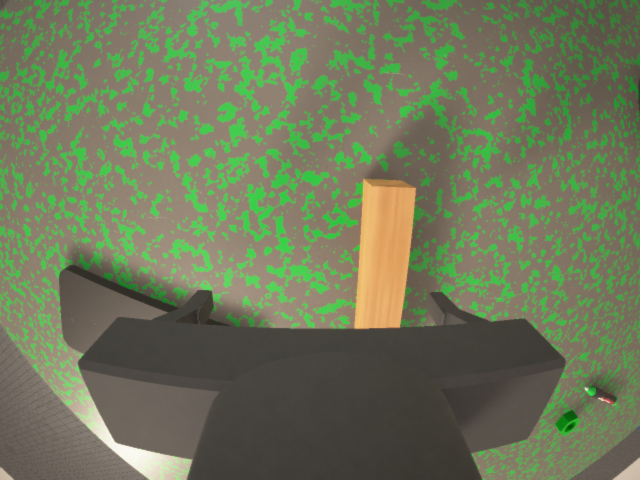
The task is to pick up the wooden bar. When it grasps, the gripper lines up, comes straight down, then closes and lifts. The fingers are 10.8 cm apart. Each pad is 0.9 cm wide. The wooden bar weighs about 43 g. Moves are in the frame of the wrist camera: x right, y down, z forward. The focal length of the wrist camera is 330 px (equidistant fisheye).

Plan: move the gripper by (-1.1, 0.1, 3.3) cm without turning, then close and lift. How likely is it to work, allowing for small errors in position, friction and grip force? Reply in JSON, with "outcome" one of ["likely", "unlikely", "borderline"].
{"outcome": "borderline"}

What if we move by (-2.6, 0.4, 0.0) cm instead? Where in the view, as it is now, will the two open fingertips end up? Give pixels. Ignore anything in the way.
(166, 304) and (376, 310)

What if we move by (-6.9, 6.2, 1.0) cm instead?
(124, 386) and (295, 404)

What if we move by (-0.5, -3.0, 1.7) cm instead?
(213, 239) and (410, 241)

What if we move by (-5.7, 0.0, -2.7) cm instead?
(90, 301) and (314, 315)

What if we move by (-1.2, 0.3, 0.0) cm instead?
(191, 303) and (404, 307)

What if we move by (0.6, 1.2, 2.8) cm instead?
(238, 311) and (420, 311)

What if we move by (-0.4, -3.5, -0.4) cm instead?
(201, 229) and (422, 232)
